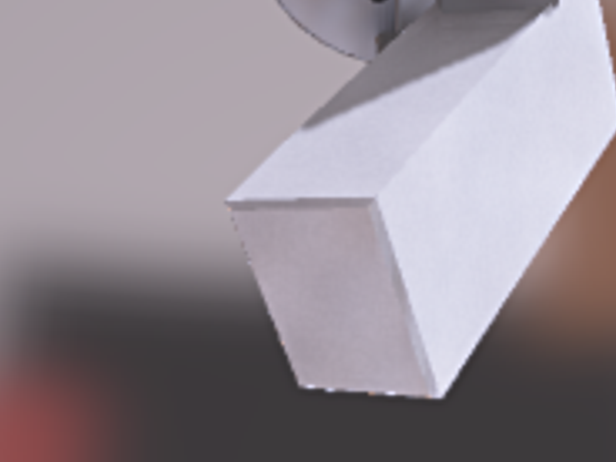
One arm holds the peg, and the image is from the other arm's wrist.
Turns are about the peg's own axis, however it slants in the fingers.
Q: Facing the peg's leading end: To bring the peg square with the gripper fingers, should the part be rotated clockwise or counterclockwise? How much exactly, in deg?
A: 16 degrees clockwise
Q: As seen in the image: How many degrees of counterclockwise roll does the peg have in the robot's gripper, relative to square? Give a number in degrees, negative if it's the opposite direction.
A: 16
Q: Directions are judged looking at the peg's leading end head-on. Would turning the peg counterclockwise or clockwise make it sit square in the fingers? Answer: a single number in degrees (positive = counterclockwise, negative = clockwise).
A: -16
